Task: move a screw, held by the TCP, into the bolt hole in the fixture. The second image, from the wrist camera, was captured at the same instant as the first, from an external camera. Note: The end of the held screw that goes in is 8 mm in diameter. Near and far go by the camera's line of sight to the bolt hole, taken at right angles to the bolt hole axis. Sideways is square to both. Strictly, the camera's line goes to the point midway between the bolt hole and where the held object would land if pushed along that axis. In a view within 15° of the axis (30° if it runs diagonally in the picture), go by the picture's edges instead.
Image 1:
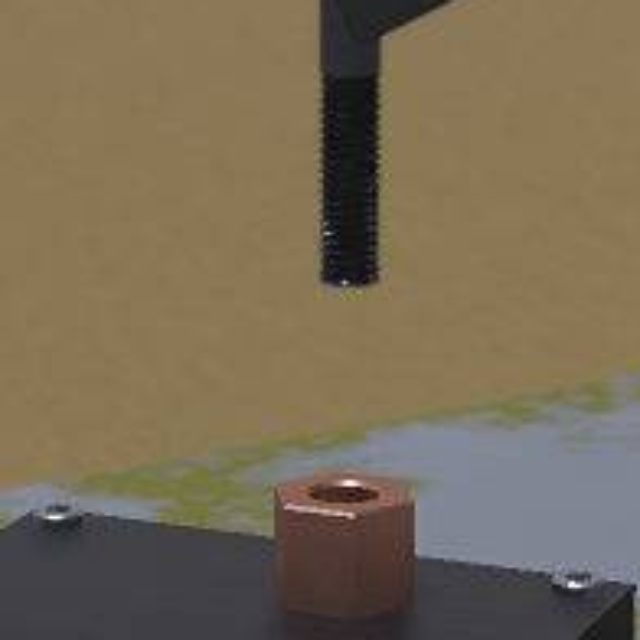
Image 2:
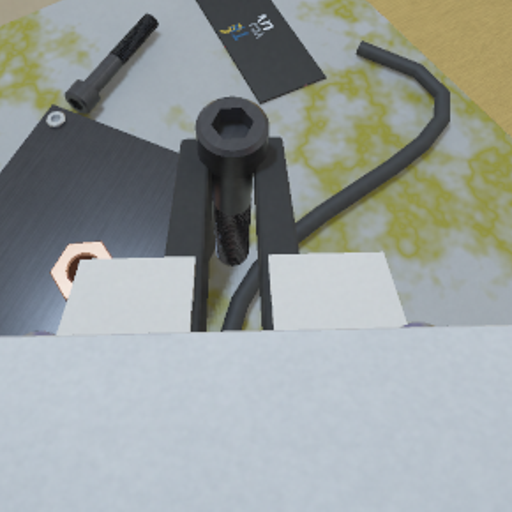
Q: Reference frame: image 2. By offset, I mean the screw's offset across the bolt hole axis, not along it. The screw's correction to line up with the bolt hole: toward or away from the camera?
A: Away
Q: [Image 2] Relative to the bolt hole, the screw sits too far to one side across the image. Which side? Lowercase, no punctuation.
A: right
